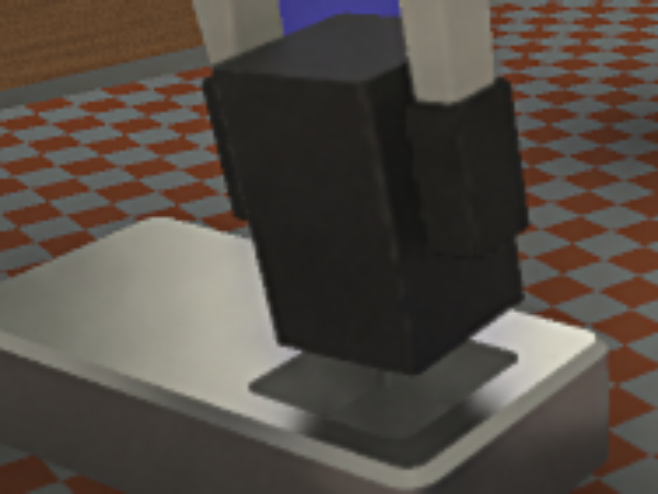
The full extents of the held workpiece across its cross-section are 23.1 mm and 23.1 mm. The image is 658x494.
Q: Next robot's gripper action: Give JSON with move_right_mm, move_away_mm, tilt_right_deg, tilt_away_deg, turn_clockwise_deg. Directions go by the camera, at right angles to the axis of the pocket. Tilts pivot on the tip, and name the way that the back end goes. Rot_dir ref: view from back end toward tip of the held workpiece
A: {"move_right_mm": -2.7, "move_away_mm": 0.2, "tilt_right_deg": 5, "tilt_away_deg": -1, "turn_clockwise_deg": 0}
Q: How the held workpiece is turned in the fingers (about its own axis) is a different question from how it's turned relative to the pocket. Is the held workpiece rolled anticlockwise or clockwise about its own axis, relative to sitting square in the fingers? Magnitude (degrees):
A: 0 degrees
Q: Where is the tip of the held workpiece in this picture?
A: (402, 320)
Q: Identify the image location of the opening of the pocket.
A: (385, 371)
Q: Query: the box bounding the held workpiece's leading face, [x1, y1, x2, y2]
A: [272, 271, 528, 378]
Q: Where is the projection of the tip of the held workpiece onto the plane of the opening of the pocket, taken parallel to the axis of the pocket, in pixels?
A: (406, 370)
